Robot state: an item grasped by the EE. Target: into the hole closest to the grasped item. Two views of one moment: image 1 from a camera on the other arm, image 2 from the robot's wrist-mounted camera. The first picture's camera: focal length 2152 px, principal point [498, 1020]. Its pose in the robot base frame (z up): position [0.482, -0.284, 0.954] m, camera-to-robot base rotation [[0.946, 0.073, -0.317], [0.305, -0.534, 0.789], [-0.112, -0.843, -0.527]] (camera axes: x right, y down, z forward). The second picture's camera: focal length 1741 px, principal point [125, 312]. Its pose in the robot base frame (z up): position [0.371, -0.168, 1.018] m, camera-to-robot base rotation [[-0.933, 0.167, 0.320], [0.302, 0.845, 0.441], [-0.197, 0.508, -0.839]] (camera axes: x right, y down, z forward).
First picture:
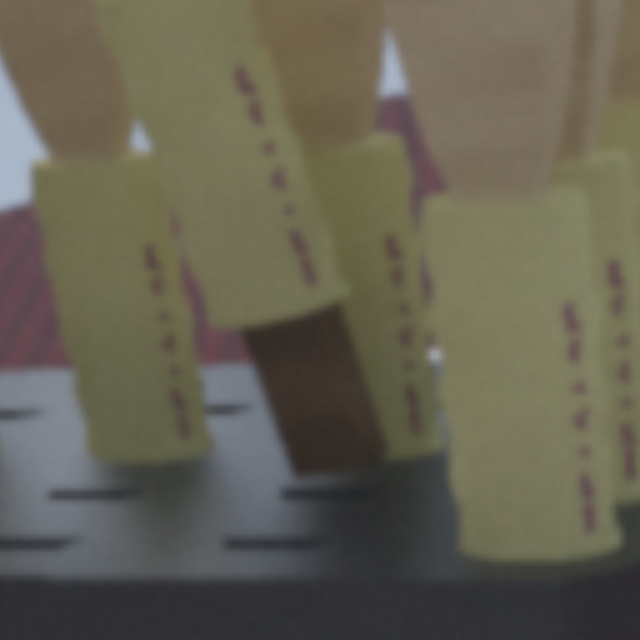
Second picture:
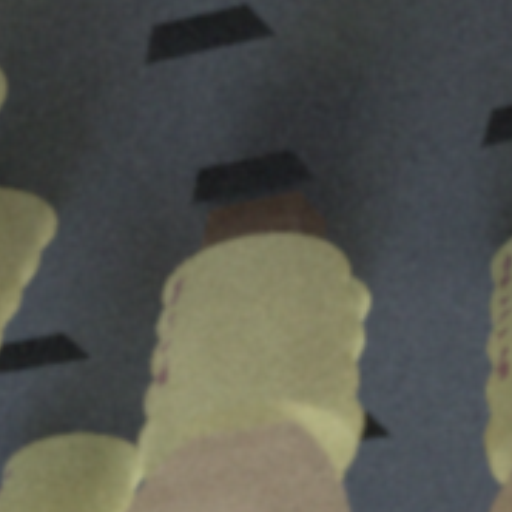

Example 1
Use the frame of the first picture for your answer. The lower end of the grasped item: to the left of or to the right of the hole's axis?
Right
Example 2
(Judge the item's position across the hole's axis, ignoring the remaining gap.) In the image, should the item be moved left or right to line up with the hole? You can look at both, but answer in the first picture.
Left
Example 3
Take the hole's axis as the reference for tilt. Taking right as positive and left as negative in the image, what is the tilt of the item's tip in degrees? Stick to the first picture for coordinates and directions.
10°
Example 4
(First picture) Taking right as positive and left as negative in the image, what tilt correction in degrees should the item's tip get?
-10°
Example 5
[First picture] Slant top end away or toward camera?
away
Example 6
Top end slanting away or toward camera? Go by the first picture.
toward
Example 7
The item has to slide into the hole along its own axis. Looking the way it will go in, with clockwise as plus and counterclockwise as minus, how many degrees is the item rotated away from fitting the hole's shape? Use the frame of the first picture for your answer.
+3°
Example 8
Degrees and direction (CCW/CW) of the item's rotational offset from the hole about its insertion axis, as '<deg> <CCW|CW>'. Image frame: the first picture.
3 CW
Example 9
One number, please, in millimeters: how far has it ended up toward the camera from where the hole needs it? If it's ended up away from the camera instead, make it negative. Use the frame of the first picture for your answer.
-3 mm
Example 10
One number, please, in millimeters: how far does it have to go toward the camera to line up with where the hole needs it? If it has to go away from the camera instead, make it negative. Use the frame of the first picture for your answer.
+3 mm
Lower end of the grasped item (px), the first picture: [335, 468]
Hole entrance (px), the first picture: [327, 493]
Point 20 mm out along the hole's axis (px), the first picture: [290, 261]
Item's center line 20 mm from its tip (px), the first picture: [258, 248]
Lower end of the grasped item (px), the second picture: [258, 215]
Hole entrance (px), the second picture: [248, 175]
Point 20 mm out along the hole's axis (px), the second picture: [209, 302]
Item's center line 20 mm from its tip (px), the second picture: [254, 311]
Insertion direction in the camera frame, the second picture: [0.20, -0.51, 0.84]
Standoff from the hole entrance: 1 mm
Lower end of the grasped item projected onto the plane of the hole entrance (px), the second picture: [260, 207]
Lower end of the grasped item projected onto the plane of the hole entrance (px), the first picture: [337, 482]
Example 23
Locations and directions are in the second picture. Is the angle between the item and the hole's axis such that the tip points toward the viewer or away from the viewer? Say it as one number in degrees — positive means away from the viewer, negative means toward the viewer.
10
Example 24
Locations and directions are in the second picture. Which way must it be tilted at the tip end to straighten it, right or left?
right
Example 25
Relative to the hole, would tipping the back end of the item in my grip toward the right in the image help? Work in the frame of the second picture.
No
